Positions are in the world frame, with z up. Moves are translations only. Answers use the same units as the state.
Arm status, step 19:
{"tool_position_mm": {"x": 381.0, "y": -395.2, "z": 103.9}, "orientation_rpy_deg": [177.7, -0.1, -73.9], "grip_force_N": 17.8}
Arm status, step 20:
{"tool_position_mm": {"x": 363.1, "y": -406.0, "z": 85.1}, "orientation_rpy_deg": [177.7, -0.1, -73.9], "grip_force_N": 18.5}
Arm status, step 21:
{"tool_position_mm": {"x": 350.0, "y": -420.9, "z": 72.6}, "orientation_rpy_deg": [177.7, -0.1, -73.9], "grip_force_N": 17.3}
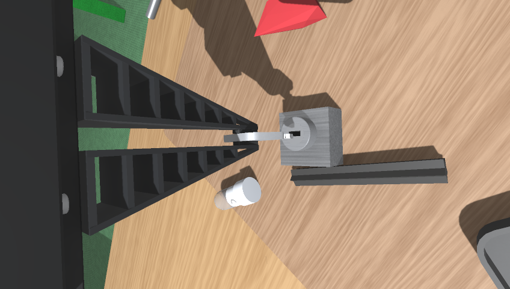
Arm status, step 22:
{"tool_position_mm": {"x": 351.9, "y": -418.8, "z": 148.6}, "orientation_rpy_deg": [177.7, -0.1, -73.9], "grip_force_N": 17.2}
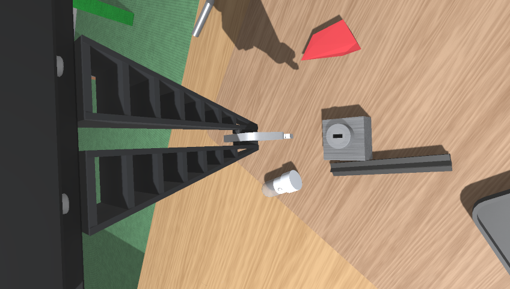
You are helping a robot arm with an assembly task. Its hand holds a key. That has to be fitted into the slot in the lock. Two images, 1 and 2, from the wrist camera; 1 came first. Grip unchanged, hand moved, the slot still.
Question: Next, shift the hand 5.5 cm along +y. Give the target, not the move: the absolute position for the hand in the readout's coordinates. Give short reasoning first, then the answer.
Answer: Now at {"x": 351.9, "y": -418.8, "z": 148.6}
Move by {"x": 0.0, "y": 55.0, "z": 0.0}
x: 351.9 + 0.0 = 351.9
y: -418.8 + 55.0 = -363.8
z: 148.6 + 0.0 = 148.6
So: {"x": 351.9, "y": -363.8, "z": 148.6}
